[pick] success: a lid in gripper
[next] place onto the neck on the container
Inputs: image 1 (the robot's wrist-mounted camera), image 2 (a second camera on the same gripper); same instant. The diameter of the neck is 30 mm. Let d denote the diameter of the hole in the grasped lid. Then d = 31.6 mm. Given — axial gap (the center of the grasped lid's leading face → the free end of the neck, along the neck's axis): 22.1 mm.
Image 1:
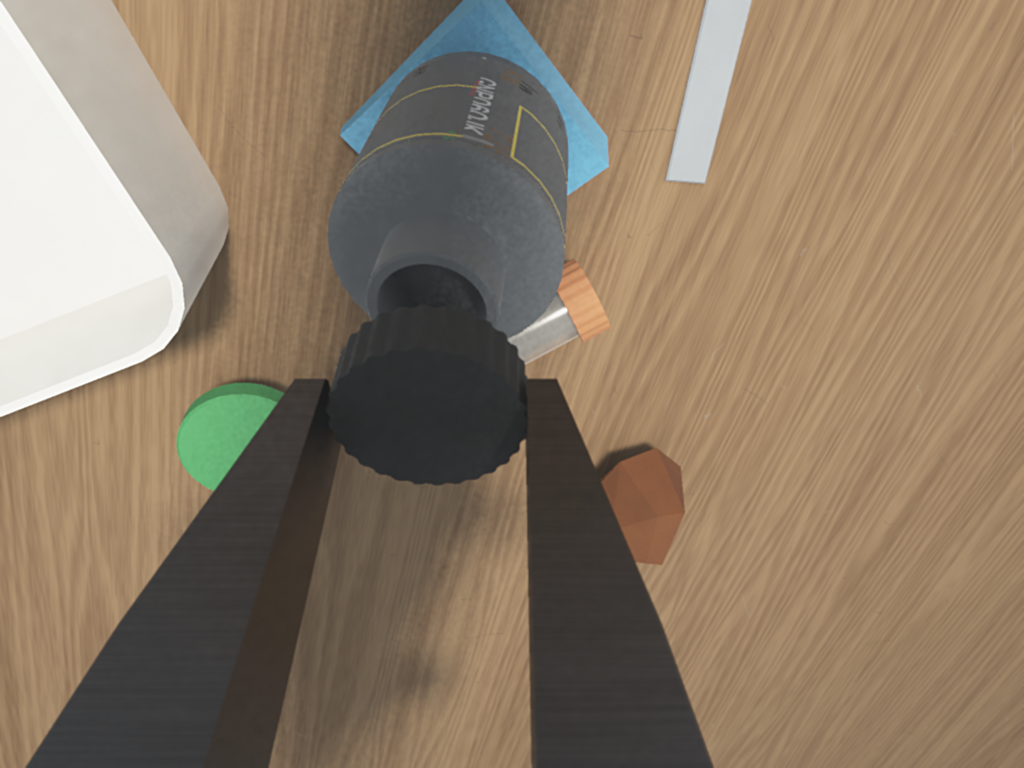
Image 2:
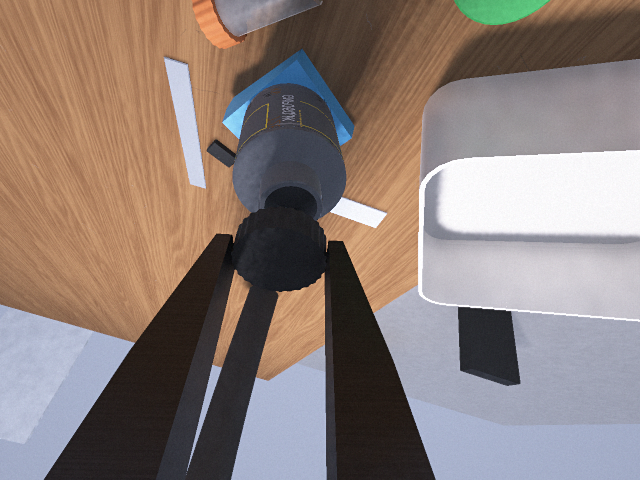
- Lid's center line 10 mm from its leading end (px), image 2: (279, 259)
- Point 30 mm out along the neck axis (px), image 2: (292, 255)
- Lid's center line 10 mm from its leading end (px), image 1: (429, 416)
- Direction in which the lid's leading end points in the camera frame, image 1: [0.00, -0.69, 0.72]
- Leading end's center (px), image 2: (281, 241)

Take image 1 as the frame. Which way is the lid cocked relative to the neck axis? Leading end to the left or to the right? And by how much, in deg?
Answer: Left, 4 deg
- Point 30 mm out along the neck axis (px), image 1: (405, 408)

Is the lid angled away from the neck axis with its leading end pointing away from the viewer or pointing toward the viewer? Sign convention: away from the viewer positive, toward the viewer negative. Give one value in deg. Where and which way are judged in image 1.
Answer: 1
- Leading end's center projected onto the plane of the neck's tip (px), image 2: (282, 208)
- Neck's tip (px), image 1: (431, 310)
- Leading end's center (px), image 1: (433, 379)
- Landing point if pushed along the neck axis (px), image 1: (449, 311)
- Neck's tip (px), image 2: (290, 208)

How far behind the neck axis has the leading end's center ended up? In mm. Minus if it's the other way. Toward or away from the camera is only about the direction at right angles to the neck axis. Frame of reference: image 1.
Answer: -1.2
